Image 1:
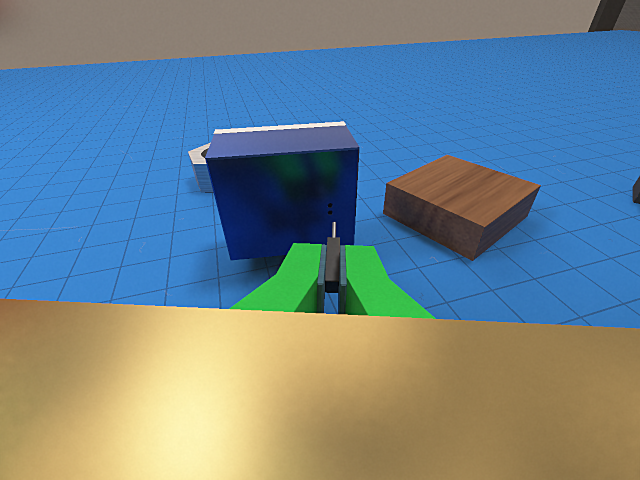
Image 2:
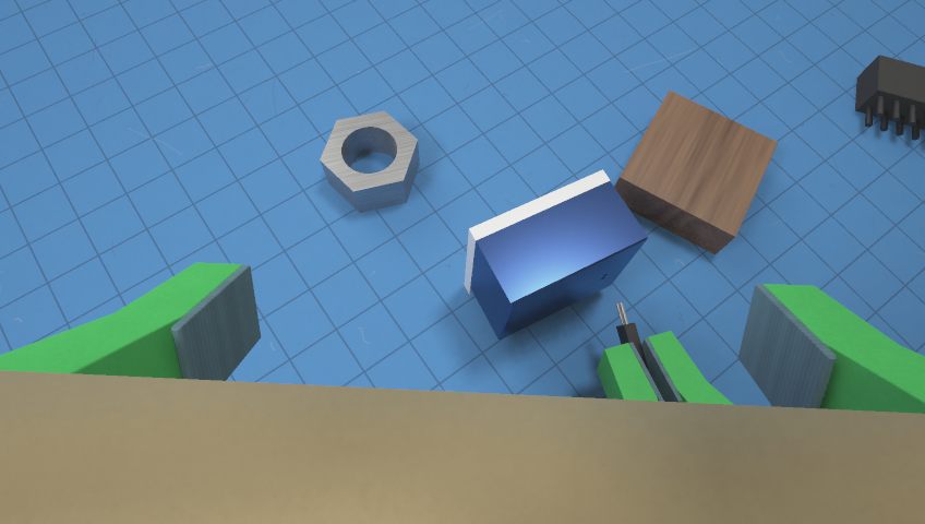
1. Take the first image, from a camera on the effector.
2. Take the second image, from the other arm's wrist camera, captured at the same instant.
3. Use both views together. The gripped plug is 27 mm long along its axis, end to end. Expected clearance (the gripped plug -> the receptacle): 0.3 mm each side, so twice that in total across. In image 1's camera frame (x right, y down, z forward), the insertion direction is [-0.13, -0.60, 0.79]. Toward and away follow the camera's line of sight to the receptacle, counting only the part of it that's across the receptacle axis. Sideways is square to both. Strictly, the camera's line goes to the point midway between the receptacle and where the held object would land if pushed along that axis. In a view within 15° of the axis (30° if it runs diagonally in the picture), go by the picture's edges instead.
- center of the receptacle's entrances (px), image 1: (330, 209)
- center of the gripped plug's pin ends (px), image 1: (334, 226)
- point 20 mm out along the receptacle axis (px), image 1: (338, 237)
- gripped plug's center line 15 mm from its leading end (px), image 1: (333, 258)
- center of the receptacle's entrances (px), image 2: (603, 276)
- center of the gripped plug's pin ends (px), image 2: (619, 303)
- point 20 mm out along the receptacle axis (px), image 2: (631, 320)
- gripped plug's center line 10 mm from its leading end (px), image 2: (626, 328)
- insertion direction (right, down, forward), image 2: [-0.46, -0.83, 0.32]
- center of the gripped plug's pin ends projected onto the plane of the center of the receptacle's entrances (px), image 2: (602, 277)
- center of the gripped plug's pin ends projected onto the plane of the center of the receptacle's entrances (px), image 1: (329, 210)
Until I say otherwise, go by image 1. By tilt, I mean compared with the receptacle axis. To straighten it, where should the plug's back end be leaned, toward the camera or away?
It should be leaned toward the camera.
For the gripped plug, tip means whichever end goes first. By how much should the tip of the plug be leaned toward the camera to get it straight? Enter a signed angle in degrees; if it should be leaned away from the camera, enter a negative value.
-12°
